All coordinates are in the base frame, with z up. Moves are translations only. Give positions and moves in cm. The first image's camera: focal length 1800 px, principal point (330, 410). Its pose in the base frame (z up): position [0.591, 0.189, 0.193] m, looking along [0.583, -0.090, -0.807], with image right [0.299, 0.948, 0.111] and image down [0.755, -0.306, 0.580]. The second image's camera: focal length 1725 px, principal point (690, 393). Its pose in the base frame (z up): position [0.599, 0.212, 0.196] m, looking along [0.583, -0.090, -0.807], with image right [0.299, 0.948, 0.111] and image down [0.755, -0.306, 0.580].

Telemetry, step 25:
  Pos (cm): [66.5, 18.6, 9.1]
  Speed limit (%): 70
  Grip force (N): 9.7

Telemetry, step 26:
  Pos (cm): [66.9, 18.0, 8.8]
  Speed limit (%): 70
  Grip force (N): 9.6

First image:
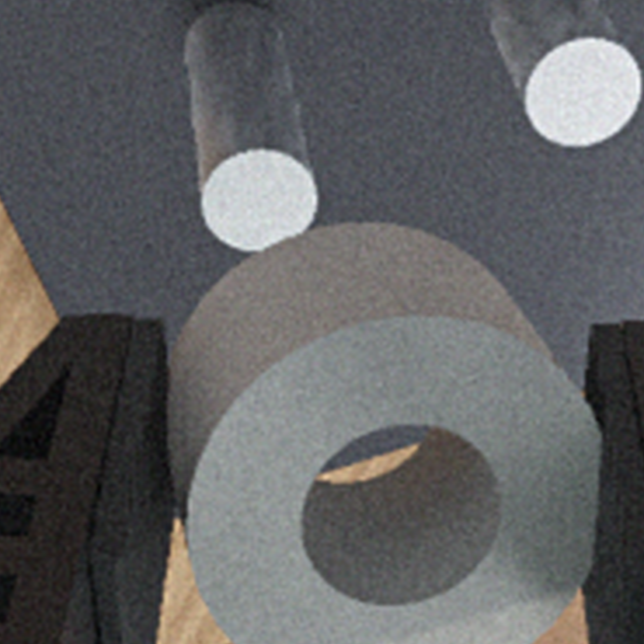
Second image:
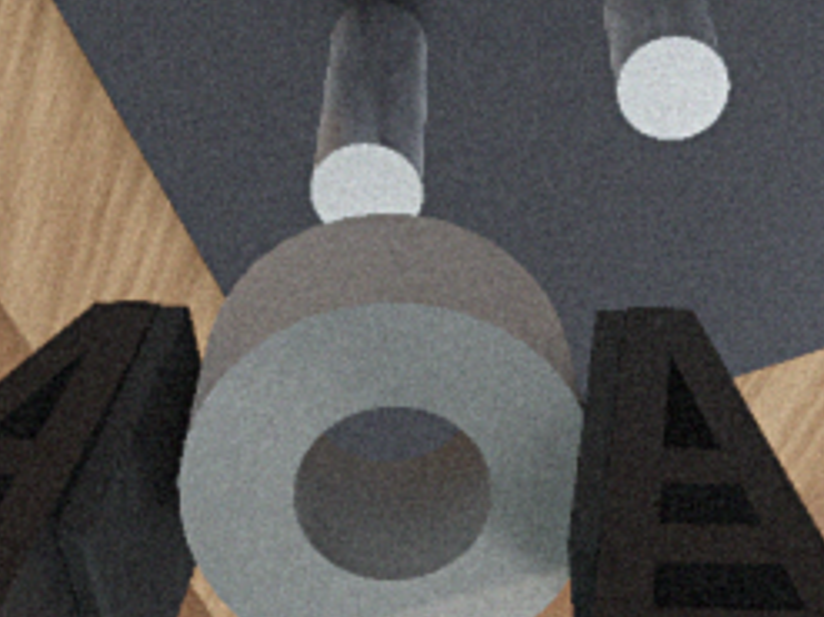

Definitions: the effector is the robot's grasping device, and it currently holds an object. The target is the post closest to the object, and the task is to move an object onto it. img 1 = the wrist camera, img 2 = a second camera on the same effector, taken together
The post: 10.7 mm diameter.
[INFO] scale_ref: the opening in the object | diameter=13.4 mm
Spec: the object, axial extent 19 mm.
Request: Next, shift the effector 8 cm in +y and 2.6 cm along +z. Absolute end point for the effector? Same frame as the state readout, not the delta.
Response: [66.9, 26.0, 11.4]

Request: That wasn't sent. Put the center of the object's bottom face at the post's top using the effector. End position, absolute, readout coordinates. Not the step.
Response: [67.2, 17.5, 4.9]

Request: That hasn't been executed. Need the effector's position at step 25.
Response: [66.5, 18.6, 9.1]

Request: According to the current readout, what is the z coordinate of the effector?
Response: 8.8
